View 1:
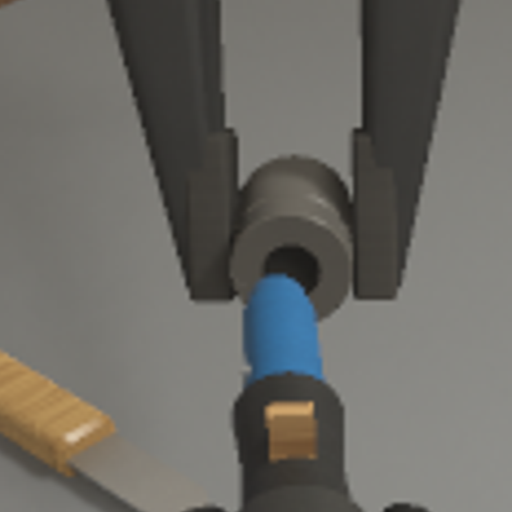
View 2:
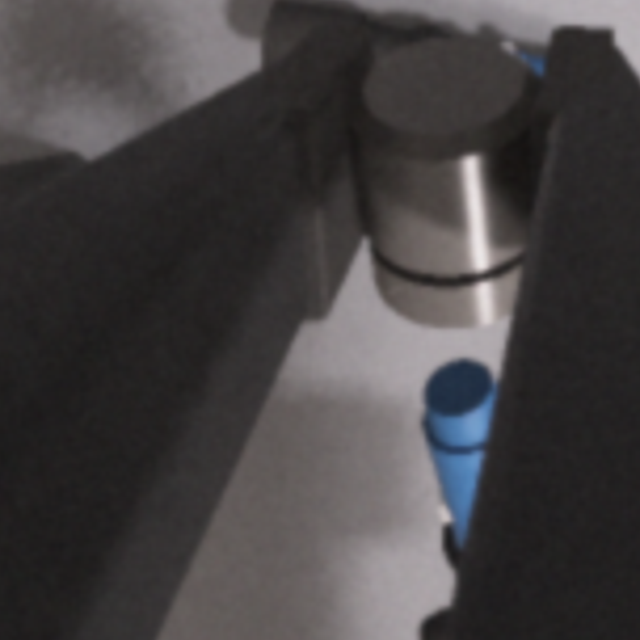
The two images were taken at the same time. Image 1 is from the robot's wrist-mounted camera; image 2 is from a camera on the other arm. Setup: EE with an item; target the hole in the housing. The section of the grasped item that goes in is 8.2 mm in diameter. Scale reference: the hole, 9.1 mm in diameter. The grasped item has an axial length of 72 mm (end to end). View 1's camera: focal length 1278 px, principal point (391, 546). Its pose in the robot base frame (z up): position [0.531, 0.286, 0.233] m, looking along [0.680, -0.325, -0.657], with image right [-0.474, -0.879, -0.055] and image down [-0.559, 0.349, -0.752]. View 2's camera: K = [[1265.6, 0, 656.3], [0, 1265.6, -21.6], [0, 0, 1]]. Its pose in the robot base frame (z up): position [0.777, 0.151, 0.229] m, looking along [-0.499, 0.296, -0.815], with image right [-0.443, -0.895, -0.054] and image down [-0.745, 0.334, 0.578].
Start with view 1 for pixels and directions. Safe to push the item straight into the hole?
No. Tilt the item's rear end 5° left and 3° closer to the camera, pivoting on its leading end. Move the item 1.8 mm right and 3.4 mm farther from the camera. Then slide it straight in.
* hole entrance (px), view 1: (291, 272)
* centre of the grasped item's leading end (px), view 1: (277, 299)
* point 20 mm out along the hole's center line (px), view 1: (287, 336)
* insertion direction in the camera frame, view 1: [-0.03, -0.62, 0.78]
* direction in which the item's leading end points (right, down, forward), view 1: [-0.11, -0.66, 0.74]
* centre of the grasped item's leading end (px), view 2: (458, 387)
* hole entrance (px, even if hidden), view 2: (463, 263)
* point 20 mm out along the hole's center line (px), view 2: (476, 386)
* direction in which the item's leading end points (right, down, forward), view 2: [-0.08, -0.81, -0.59]
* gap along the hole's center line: 15.8 mm
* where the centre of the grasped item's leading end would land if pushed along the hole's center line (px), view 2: (446, 287)
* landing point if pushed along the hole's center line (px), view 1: (281, 250)

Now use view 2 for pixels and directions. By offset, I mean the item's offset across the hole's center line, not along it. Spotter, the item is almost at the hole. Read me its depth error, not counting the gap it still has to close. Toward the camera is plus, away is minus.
+3.2 mm
